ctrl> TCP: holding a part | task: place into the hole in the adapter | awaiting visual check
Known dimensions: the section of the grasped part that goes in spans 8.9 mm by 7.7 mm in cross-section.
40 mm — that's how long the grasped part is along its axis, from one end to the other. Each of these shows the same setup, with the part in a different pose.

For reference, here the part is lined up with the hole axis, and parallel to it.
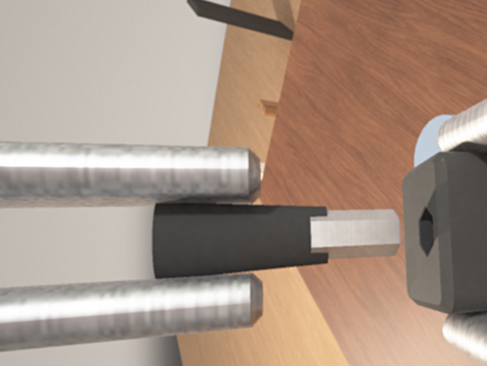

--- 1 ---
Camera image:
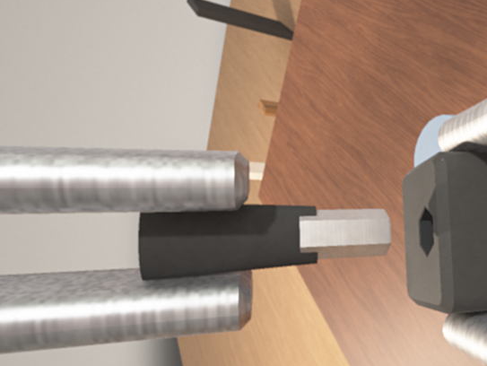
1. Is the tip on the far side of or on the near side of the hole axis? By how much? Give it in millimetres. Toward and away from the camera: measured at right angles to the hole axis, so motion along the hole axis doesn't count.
0 mm
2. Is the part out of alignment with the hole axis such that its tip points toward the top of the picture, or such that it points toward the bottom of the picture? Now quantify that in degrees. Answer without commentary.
0 degrees
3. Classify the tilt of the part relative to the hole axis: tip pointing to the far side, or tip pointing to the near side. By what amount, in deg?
0 degrees
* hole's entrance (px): (425, 231)
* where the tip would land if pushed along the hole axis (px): (425, 230)
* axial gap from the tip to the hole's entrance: 8 mm

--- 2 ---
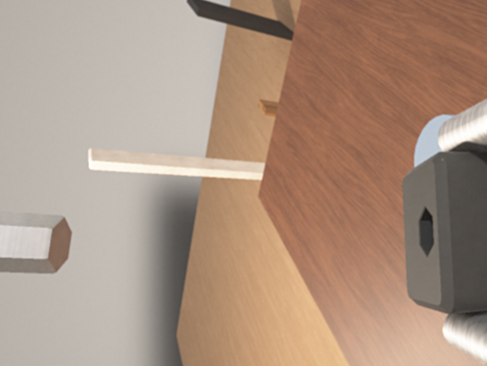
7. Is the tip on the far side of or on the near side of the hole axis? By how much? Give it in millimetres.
0 mm
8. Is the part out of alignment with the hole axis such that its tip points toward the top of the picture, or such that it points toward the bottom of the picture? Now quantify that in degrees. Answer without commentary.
6 degrees down
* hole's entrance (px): (425, 231)
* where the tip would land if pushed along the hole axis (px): (425, 231)
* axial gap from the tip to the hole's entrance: 59 mm

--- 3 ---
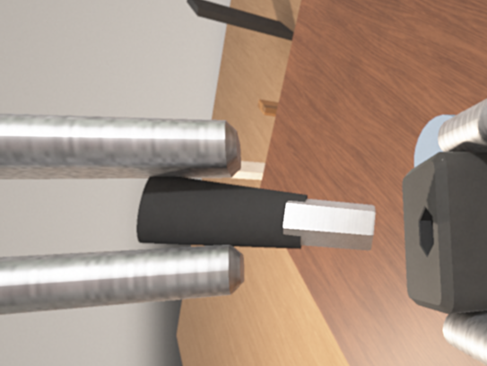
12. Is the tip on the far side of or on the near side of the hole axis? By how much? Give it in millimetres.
1 mm to the far side
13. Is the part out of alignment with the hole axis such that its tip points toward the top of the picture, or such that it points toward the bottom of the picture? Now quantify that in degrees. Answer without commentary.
7 degrees down
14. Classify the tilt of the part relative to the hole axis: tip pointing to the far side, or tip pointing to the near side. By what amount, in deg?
10 degrees to the near side
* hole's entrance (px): (425, 231)
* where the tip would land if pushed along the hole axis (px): (423, 226)
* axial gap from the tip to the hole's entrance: 10 mm

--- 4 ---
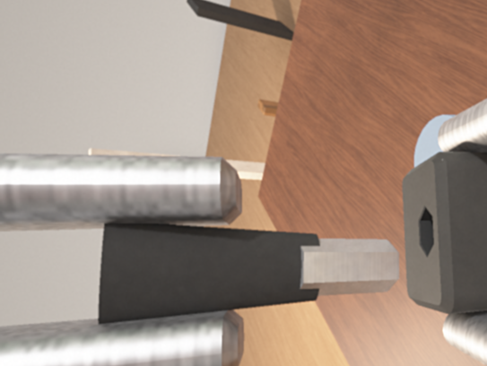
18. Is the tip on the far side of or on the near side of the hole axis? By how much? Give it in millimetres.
8 mm to the near side
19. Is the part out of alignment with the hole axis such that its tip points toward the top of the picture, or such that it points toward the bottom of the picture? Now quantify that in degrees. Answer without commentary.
3 degrees down
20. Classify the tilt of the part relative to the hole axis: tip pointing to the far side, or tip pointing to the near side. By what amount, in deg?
14 degrees to the far side
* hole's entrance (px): (425, 231)
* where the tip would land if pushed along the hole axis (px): (442, 262)
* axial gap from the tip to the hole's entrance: 10 mm

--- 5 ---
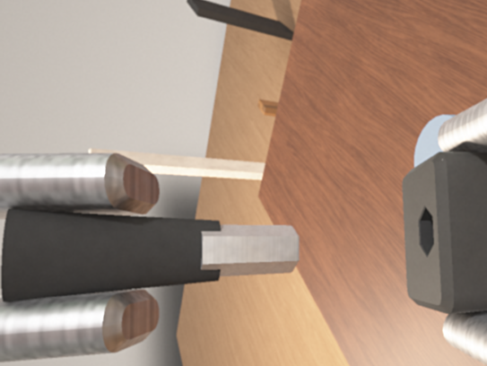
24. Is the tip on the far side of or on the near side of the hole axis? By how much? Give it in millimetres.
5 mm to the far side
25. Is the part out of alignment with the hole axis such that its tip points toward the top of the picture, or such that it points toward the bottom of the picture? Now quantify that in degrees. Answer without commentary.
2 degrees down
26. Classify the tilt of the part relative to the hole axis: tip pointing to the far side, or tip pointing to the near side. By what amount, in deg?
15 degrees to the far side
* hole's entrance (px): (425, 231)
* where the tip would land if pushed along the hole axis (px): (418, 243)
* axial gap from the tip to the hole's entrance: 25 mm

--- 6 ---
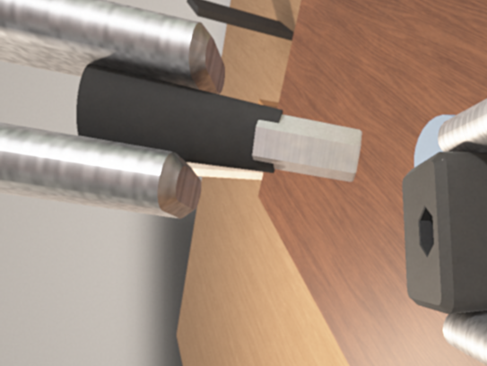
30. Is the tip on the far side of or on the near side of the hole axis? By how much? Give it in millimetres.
8 mm to the near side
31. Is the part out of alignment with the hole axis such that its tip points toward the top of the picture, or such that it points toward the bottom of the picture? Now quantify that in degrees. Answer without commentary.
10 degrees down
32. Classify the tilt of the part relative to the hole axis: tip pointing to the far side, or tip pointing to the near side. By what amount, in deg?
6 degrees to the near side
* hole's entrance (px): (425, 231)
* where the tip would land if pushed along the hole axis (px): (439, 158)
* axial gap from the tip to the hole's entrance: 15 mm

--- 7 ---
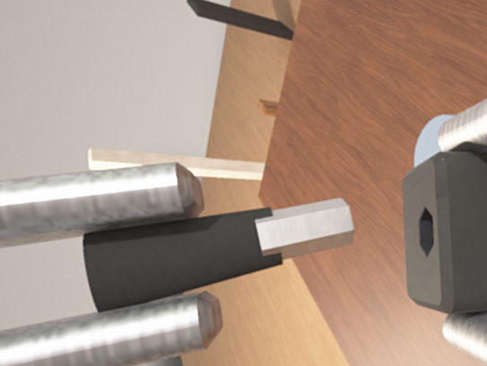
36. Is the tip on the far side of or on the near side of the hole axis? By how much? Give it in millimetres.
1 mm to the far side
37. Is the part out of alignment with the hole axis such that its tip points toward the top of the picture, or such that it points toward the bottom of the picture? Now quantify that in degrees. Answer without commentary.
10 degrees up
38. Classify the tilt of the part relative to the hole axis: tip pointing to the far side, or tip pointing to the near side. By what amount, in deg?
4 degrees to the far side
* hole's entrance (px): (425, 231)
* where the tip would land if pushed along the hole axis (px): (423, 218)
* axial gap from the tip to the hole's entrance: 15 mm
